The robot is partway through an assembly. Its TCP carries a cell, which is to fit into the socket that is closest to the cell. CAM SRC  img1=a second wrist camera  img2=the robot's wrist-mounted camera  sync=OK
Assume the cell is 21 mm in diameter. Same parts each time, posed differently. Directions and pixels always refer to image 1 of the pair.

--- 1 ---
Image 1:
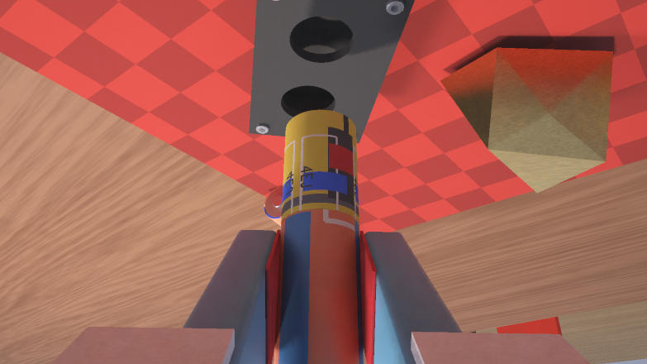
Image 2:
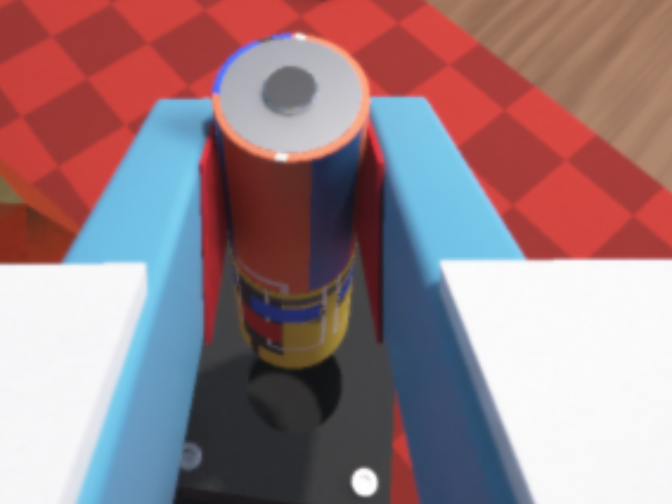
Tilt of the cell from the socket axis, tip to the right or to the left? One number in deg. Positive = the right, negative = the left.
0.0
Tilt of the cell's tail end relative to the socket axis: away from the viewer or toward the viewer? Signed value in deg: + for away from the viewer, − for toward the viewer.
0.0
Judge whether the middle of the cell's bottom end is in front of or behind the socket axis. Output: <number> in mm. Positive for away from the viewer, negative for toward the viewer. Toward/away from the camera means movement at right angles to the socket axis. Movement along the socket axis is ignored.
0

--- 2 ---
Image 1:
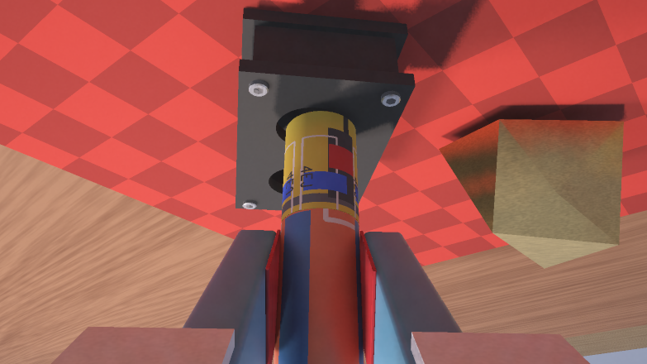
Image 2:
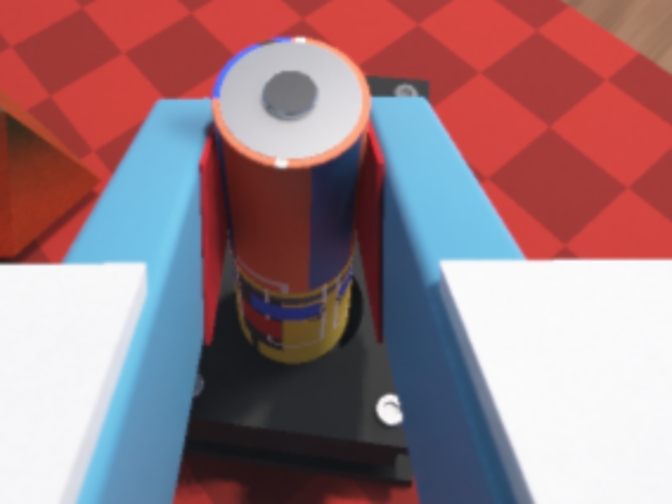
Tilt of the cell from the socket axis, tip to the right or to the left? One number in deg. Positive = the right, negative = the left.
1.4
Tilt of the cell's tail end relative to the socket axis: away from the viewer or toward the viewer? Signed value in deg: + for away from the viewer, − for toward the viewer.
-2.1
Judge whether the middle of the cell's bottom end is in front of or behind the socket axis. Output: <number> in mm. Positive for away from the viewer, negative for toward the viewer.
-2

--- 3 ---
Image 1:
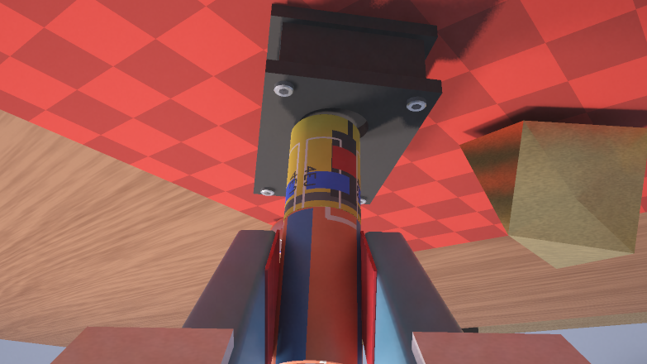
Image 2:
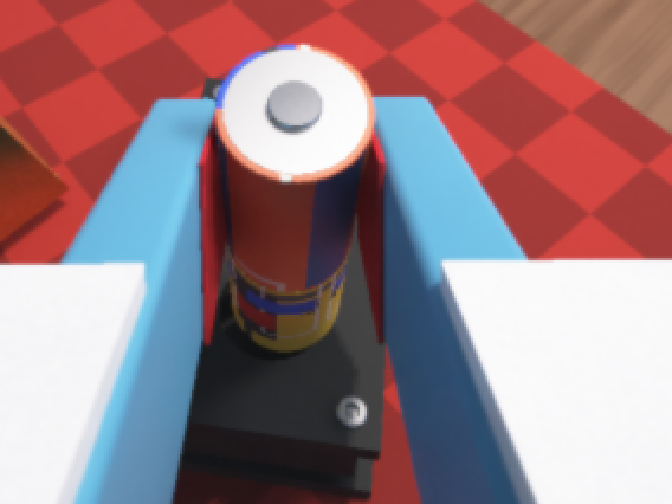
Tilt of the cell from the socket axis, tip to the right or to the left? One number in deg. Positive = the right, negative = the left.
0.0
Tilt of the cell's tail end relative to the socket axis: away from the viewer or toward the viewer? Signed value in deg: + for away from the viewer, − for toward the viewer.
-9.8
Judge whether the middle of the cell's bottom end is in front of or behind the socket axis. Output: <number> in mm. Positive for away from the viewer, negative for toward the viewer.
1
